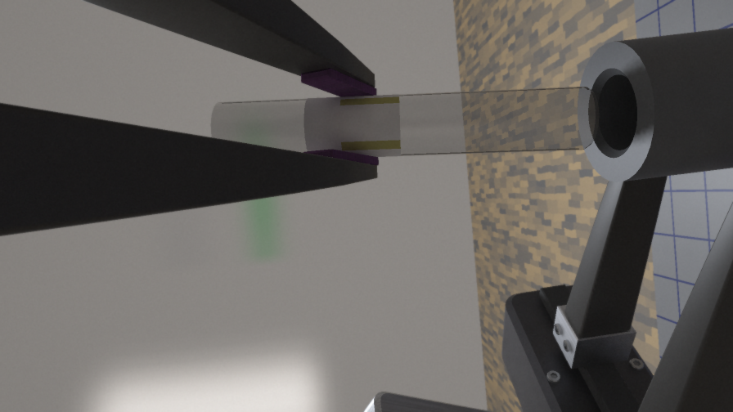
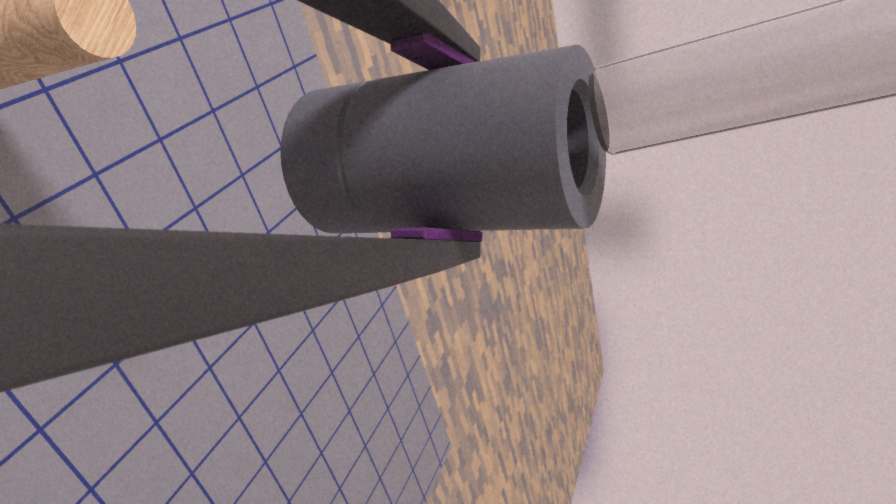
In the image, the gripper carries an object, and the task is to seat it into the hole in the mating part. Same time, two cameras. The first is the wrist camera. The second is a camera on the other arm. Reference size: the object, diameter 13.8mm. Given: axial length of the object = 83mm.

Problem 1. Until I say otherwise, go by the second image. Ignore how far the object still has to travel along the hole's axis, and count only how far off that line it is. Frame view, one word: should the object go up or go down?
down

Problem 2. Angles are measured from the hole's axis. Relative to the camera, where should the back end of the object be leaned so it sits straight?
Toward the camera

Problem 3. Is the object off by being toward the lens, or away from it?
Toward the lens, 1.4 mm.

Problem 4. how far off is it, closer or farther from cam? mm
closer, 1.4 mm

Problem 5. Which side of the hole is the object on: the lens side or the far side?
the lens side

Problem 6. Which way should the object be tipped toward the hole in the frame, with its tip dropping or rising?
rising
